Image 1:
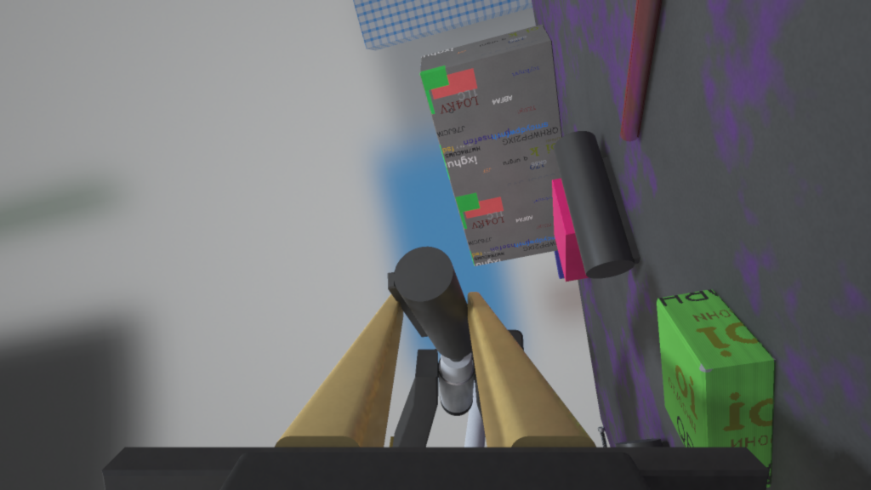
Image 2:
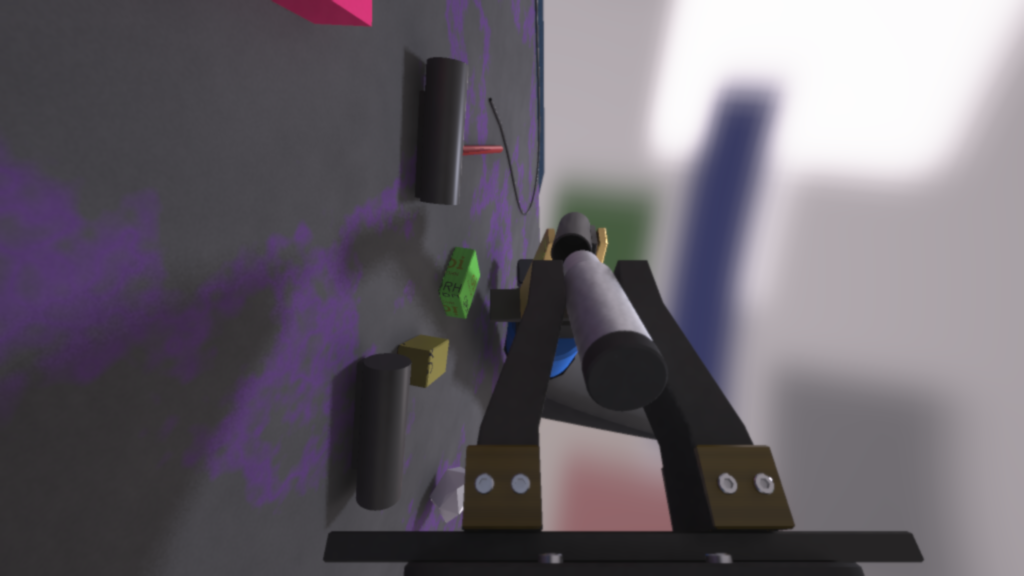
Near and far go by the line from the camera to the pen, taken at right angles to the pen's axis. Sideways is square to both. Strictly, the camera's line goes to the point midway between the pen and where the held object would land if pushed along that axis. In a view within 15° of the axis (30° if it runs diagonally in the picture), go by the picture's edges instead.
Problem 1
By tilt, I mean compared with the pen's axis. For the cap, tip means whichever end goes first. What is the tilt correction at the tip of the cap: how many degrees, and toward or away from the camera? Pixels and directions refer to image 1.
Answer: 5° toward the camera
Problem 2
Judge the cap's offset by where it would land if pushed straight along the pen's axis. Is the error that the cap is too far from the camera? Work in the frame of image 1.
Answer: No
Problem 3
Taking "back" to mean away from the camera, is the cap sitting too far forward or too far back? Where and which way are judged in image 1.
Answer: too far forward
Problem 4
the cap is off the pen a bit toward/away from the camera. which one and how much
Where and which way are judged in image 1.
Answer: toward, 4.3 mm
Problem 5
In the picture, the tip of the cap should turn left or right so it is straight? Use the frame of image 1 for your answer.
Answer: left
